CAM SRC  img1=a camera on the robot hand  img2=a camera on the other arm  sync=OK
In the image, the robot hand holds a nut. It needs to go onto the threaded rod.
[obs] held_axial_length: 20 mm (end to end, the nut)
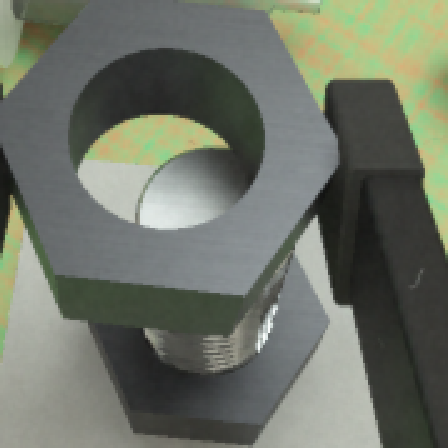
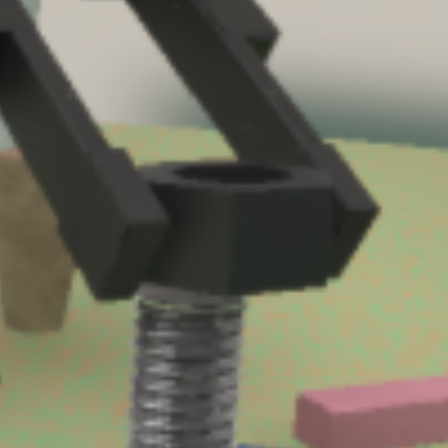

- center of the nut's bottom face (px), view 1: (161, 193)
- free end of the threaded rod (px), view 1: (216, 217)
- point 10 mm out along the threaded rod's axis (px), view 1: (219, 190)
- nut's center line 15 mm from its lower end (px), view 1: (165, 151)
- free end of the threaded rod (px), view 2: (191, 290)
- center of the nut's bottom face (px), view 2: (230, 271)
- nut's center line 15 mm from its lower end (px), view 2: (232, 199)
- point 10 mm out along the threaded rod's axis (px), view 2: (194, 242)
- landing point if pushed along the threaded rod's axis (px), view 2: (228, 289)
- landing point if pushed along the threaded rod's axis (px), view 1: (161, 203)

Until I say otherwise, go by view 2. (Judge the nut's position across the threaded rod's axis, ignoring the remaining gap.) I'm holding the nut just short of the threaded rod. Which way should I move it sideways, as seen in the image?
Left.

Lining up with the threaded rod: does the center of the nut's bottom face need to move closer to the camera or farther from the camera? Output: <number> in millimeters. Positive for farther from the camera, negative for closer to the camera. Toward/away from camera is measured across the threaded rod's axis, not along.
-2.9

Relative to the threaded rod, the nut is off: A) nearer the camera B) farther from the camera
B

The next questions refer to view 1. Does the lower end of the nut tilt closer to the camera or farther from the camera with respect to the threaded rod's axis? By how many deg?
1° farther
